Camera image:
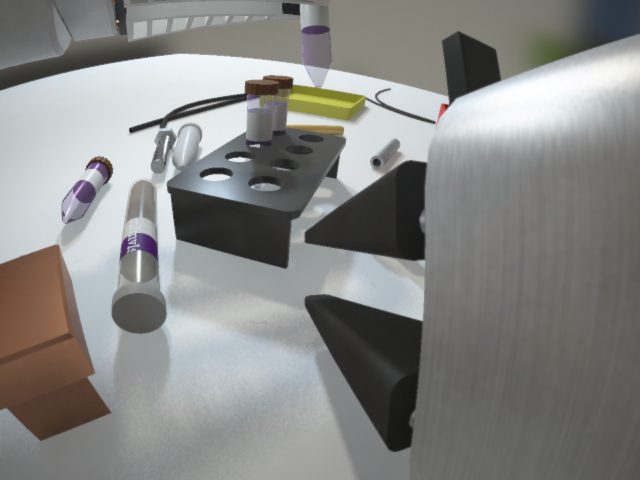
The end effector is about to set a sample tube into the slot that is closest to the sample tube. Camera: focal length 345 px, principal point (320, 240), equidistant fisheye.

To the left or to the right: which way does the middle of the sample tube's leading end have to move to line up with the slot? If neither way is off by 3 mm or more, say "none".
Left
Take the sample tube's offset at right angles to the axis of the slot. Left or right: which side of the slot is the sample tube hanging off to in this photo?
right
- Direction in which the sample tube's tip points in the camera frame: [0.05, 0.97, 0.25]
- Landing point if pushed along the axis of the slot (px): (311, 153)
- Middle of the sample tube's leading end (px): (318, 86)
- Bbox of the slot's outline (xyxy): [285, 145, 313, 154]
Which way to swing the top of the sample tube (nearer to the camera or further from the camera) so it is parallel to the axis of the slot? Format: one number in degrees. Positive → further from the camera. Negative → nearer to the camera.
-20
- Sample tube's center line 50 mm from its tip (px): (314, 12)
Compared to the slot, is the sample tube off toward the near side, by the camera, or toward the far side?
Toward the near side, 4.4 mm.
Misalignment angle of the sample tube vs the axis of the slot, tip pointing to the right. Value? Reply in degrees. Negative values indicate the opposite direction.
+9
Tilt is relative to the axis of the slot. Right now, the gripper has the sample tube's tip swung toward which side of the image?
Right
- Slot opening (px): (299, 149)
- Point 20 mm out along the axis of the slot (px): (302, 120)
